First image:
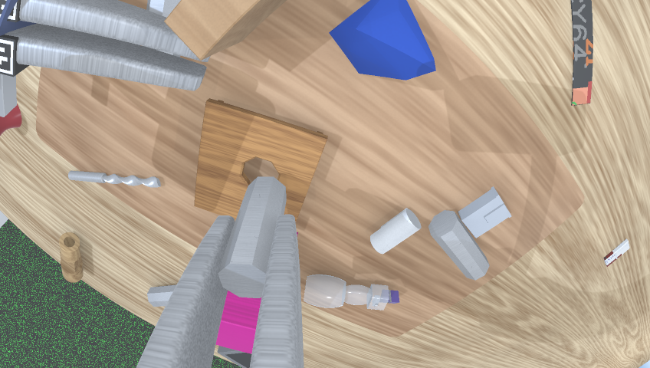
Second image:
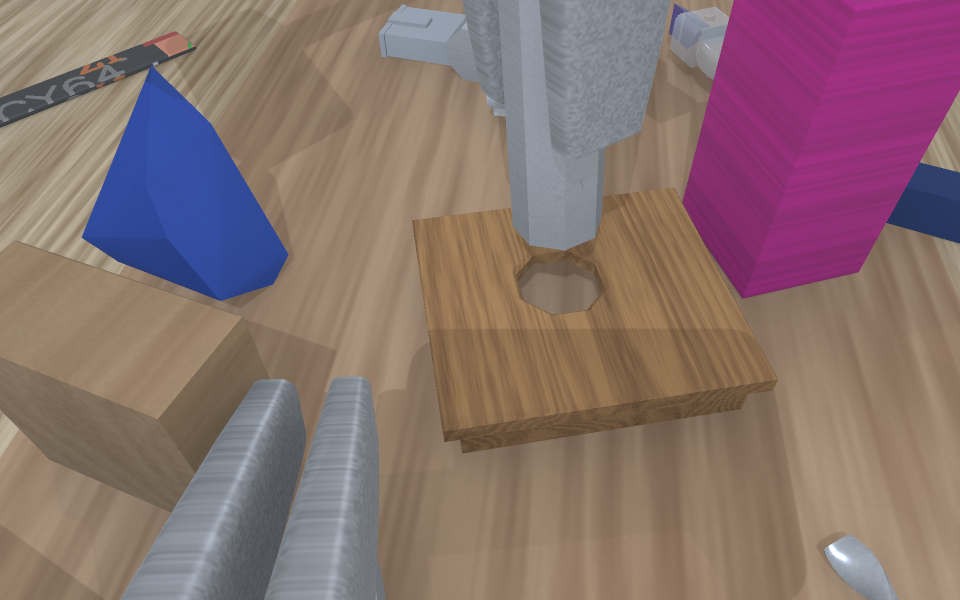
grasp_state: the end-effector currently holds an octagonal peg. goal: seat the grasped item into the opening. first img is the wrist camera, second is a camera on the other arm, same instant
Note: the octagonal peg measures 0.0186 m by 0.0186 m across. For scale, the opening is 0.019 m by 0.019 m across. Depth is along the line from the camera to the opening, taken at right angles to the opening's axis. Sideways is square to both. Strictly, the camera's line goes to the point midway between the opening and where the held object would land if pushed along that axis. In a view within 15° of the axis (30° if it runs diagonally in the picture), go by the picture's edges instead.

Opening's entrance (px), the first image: [259, 175]
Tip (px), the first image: [267, 192]
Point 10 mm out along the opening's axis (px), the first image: [254, 186]
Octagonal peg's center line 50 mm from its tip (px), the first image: [248, 269]
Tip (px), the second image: [557, 220]
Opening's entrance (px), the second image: [559, 278]
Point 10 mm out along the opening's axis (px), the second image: [562, 247]
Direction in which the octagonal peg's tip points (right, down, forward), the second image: [0.08, 0.70, 0.71]
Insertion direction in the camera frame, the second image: [0.02, 0.66, 0.75]
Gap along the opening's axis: 11.4 mm
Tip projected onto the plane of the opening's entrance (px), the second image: [554, 256]
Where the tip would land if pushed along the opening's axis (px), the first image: [272, 180]

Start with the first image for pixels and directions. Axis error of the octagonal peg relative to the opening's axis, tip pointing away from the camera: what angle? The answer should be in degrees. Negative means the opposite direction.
3

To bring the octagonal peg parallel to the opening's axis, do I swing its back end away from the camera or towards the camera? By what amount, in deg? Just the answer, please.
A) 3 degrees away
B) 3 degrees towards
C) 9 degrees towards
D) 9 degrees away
A

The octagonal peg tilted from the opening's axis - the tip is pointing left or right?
Left

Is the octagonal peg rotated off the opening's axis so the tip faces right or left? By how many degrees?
Left, 3 degrees

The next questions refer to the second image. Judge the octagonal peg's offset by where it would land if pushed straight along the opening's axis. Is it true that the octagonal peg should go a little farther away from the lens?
No
